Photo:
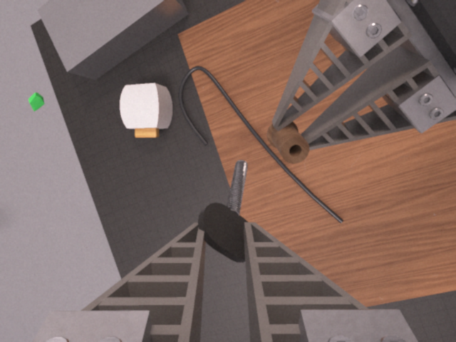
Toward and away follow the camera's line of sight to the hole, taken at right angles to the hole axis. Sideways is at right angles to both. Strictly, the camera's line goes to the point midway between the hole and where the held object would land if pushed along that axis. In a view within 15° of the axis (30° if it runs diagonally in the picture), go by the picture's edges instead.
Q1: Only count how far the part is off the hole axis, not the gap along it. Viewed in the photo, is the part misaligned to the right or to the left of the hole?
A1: Left

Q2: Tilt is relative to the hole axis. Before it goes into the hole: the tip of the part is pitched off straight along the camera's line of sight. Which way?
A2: Toward the lens

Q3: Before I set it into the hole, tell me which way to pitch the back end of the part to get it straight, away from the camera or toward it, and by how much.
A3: Toward the camera by 7°

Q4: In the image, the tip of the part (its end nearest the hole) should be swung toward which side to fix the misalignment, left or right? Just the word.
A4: left

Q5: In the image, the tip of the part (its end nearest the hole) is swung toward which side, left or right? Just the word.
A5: right
